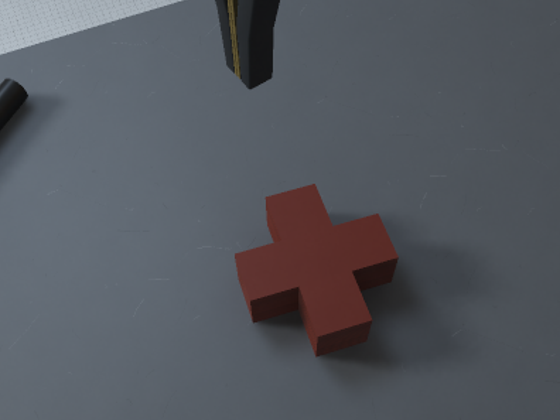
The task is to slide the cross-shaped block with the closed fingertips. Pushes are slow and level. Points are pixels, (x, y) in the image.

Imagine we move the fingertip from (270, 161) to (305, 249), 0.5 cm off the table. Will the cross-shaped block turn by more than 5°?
No.
